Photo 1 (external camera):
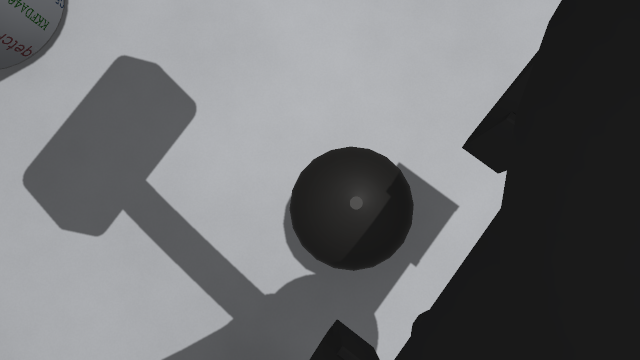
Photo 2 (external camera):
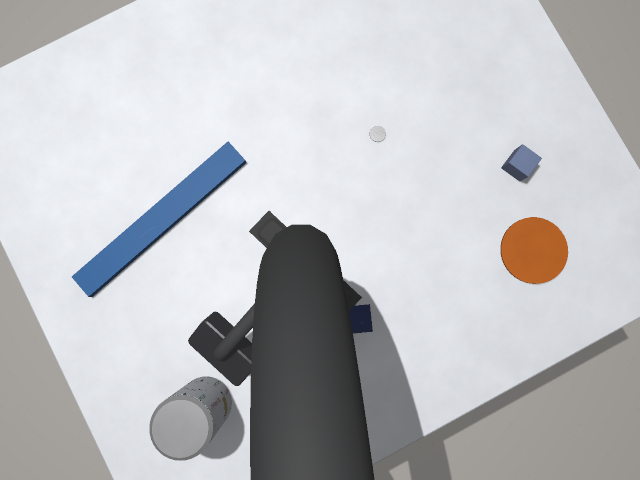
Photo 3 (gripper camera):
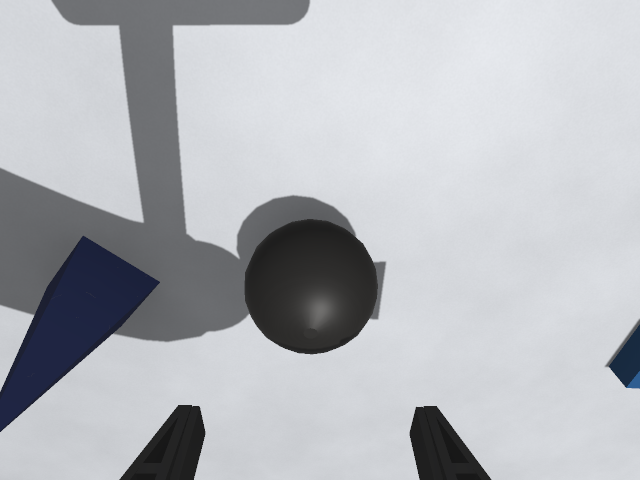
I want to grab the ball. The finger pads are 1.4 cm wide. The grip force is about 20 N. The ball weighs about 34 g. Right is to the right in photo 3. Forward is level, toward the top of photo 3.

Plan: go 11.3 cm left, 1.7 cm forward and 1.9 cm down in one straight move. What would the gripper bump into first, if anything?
The pyramid
